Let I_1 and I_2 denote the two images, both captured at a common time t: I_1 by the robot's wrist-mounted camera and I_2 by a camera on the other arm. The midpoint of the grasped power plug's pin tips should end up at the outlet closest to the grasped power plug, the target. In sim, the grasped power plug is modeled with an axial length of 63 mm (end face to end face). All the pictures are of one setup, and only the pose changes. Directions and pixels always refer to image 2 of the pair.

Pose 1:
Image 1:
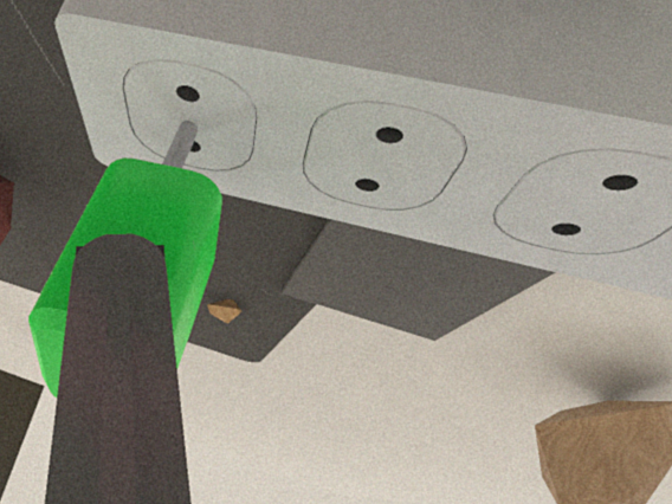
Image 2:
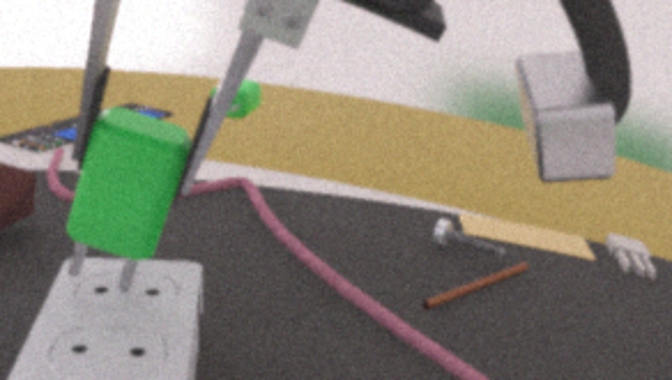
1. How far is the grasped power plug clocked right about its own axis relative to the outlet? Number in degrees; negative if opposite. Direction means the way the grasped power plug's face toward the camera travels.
0

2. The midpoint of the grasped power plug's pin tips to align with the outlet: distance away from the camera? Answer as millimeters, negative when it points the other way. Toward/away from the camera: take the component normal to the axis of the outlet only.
-1.7

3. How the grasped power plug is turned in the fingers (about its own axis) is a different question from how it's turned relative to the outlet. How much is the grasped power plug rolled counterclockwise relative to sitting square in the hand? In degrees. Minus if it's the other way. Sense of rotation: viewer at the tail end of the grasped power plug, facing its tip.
0

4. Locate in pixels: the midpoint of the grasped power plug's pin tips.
(98, 281)

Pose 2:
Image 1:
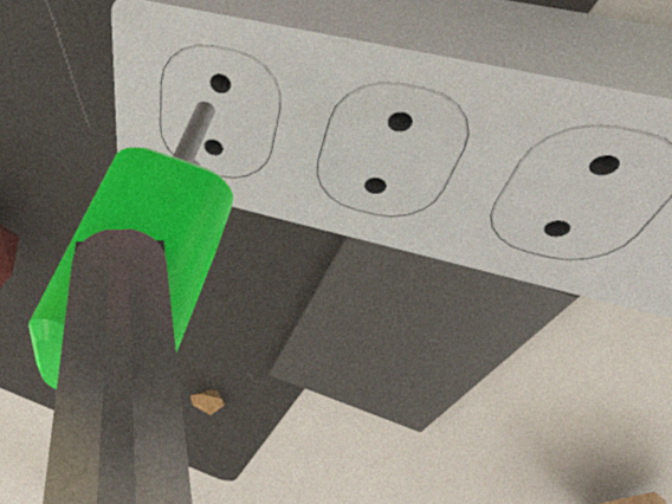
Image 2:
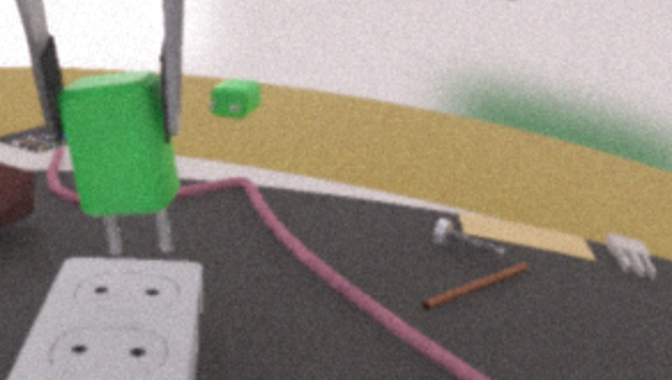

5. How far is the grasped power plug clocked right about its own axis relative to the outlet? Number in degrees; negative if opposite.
-8

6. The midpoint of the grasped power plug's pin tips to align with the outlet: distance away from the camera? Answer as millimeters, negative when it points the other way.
+1.0

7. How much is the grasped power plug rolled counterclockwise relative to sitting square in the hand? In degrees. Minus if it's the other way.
-8

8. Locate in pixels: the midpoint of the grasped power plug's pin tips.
(141, 251)

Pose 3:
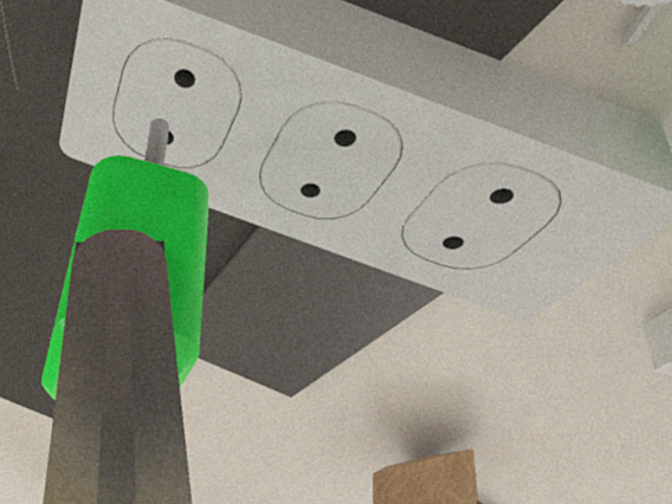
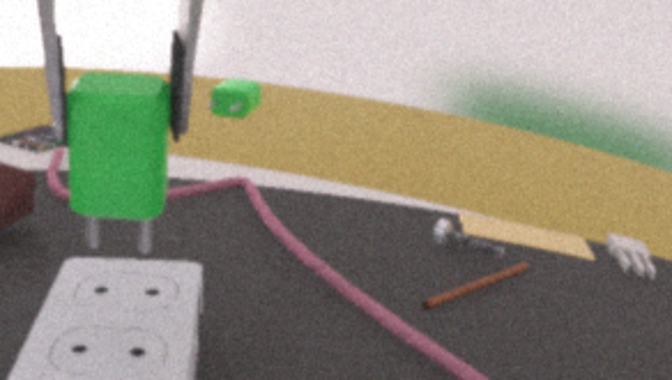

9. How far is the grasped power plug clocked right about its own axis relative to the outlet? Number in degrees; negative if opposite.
0

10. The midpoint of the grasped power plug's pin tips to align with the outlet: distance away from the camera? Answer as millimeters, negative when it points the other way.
-2.2

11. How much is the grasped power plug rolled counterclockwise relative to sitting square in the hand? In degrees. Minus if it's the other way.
-14

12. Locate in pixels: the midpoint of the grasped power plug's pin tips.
(119, 248)

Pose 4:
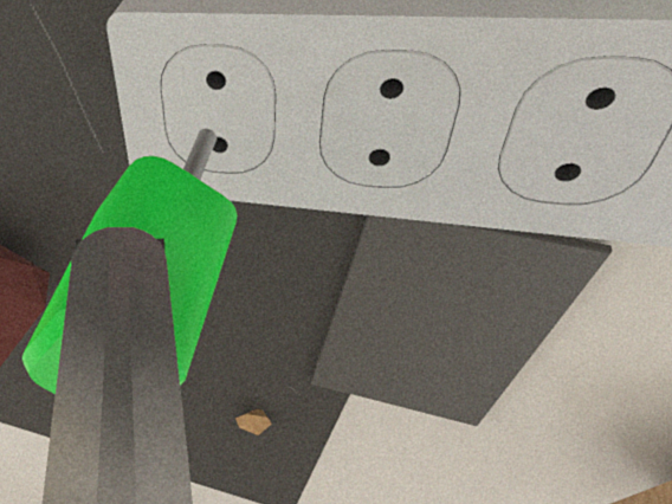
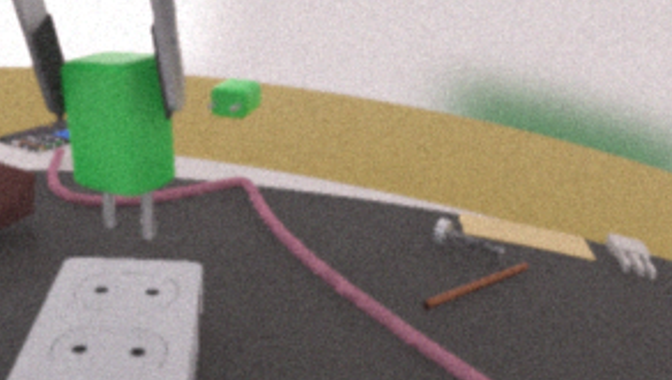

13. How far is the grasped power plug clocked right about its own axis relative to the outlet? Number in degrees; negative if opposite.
-36

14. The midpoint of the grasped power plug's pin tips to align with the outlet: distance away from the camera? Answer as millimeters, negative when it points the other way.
-1.4

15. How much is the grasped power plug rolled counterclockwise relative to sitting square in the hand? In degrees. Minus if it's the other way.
-28

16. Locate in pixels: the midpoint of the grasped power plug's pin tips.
(129, 231)

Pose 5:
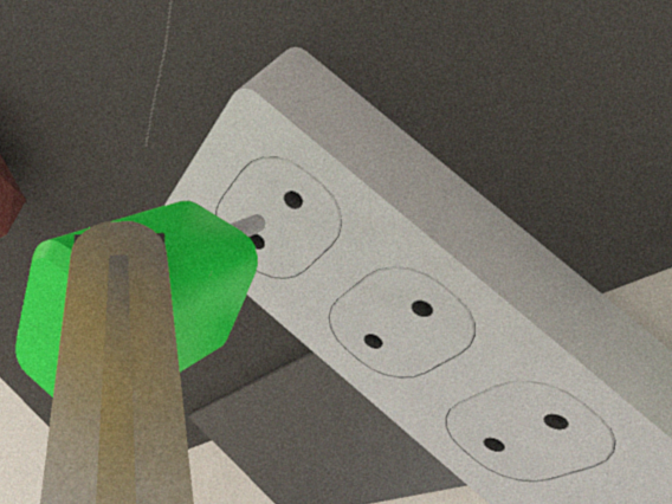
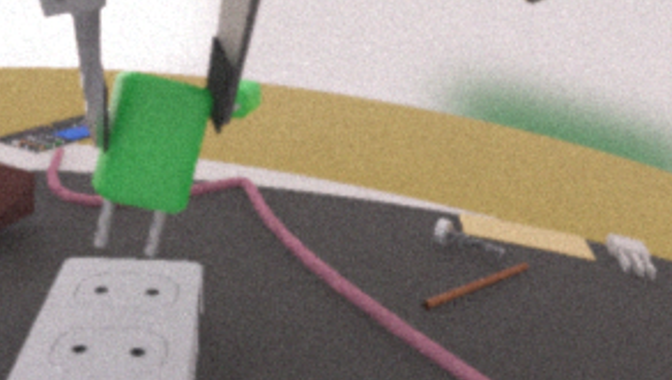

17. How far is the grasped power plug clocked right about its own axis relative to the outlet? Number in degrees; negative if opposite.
+19

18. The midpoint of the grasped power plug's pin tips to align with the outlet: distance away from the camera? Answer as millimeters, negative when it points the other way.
0.0

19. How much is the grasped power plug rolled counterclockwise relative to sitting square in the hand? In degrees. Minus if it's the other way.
+1

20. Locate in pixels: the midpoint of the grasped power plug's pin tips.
(125, 251)

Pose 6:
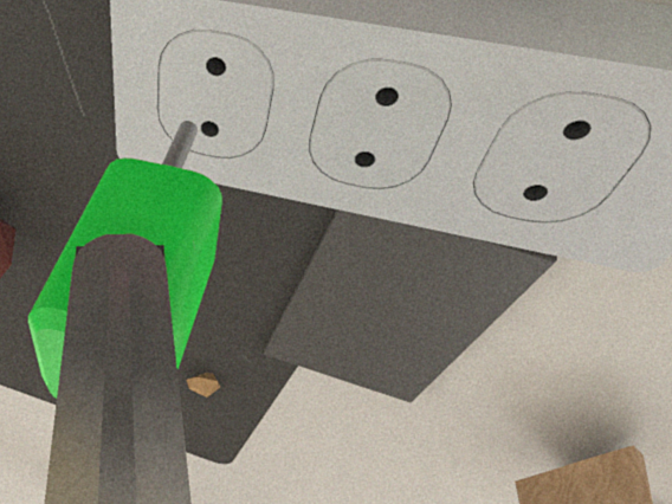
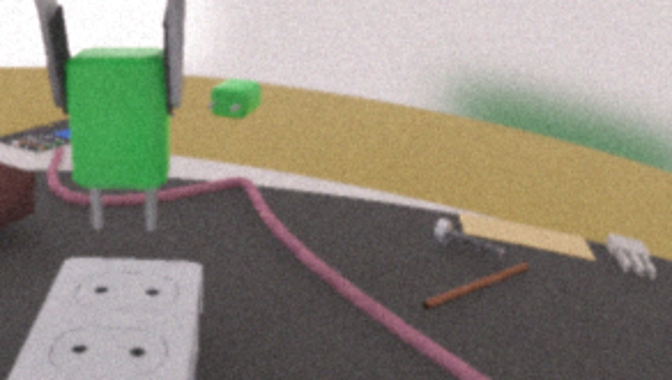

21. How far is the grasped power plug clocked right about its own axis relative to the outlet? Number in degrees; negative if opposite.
0

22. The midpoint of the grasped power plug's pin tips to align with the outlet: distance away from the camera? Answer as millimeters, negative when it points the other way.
0.0

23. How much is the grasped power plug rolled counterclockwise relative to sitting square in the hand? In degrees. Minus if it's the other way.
0

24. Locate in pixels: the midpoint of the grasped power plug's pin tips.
(124, 227)
